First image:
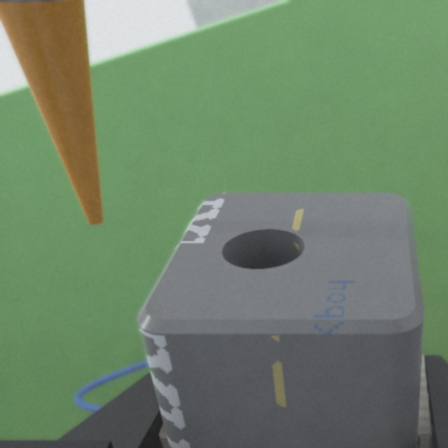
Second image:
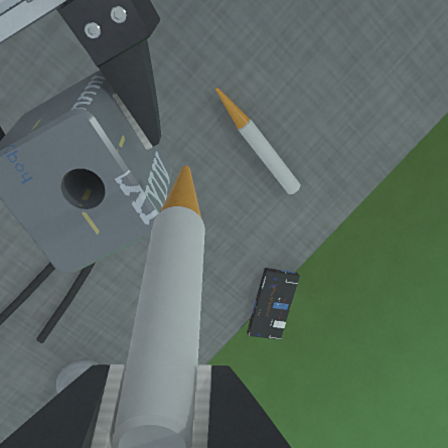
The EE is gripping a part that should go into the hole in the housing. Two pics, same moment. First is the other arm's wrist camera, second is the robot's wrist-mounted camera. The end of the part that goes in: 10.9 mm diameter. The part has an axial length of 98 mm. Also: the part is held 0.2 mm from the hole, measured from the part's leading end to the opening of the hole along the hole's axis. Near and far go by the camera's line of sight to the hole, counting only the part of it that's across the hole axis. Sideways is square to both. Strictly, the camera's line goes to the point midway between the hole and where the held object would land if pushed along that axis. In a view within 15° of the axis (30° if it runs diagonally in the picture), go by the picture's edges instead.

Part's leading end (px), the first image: (96, 221)
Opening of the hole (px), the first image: (263, 248)
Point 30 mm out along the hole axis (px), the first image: (239, 29)
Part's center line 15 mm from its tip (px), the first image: (72, 127)
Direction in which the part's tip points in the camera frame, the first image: [0.00, 0.86, 0.51]
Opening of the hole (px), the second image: (83, 189)
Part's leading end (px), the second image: (186, 169)
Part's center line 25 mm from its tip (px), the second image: (180, 213)
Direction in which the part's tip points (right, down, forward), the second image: [-0.01, -0.58, 0.82]
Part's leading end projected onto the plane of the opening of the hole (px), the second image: (186, 169)
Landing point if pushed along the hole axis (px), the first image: (96, 222)

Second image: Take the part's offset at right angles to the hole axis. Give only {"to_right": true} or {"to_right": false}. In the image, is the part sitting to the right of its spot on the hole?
{"to_right": true}

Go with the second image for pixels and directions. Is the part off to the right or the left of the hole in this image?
The right

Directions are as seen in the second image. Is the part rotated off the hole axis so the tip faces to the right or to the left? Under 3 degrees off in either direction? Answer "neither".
neither

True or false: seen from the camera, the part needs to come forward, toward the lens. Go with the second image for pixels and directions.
False

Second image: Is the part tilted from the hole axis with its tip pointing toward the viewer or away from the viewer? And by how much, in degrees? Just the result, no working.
Toward, 1 degree

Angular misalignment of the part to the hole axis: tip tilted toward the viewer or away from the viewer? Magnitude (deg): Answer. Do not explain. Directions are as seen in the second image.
Toward, 1 degree
